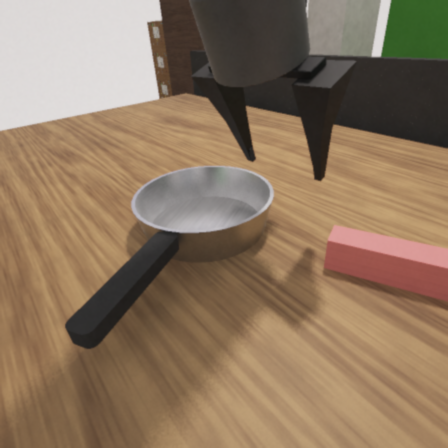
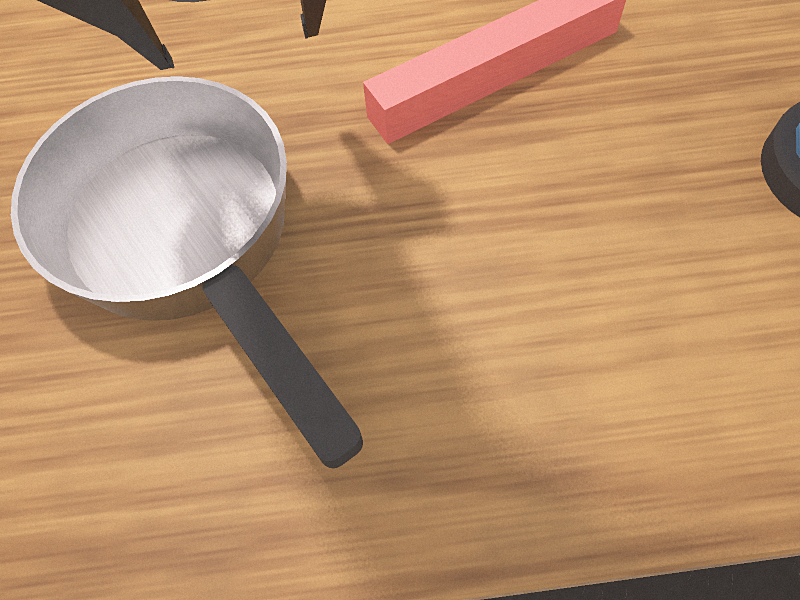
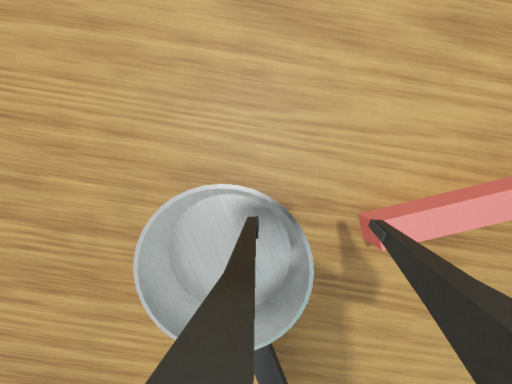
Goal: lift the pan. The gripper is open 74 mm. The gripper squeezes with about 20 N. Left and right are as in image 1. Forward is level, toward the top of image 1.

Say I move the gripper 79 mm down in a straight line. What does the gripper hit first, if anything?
The pan
